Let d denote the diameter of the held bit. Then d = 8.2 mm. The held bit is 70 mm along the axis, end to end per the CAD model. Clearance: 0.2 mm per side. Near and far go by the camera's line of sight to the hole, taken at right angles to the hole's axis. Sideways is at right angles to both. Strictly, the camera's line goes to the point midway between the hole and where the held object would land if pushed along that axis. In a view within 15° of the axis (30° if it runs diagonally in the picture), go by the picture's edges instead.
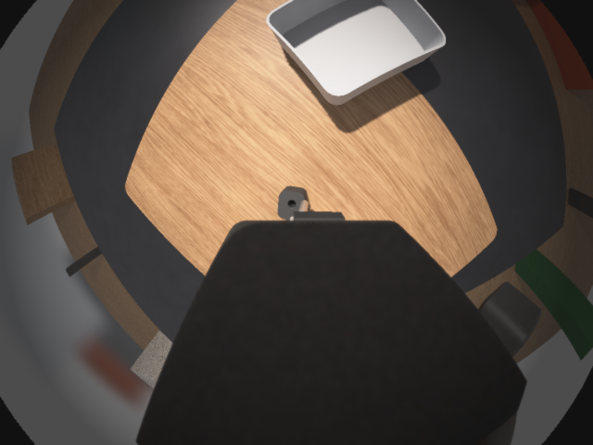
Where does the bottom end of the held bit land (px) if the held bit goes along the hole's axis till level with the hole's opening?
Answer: (304, 202)
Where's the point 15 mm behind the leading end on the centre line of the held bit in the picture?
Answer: (303, 208)
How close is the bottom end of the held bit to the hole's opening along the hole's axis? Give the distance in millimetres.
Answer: Can't tell exactly from this far: about 0 to 7 mm. A closer look would settle it.
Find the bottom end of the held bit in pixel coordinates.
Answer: (304, 203)
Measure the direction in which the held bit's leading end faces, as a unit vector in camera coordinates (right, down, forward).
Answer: [0.14, -0.40, 0.90]
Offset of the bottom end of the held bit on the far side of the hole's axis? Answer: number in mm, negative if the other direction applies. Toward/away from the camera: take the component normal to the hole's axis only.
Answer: -8
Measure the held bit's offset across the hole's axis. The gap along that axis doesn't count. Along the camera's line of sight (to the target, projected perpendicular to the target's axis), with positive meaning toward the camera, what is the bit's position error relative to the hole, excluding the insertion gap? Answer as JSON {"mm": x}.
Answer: {"mm": 8}
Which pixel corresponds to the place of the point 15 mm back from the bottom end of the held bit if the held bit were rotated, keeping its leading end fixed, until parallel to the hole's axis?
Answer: (302, 208)
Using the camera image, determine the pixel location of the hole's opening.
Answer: (291, 204)
